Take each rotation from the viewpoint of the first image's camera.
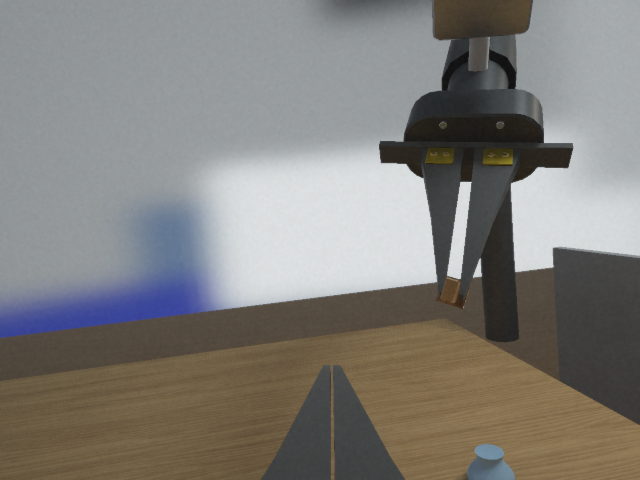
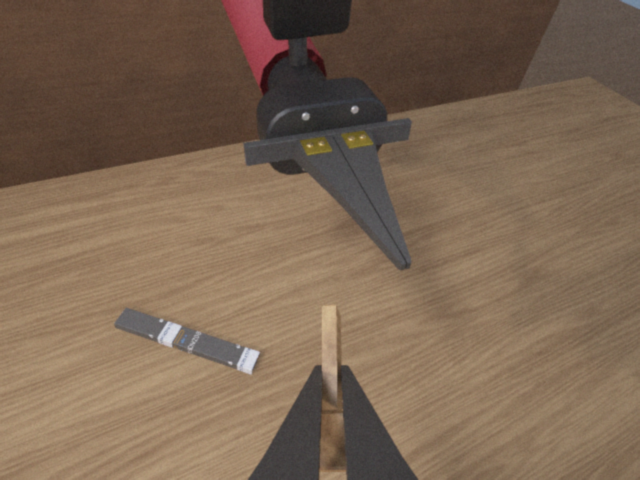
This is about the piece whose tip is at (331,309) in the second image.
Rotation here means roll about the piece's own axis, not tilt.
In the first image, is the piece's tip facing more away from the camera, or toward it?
Toward
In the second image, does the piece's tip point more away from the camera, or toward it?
Away
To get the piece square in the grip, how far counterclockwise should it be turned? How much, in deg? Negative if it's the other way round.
11
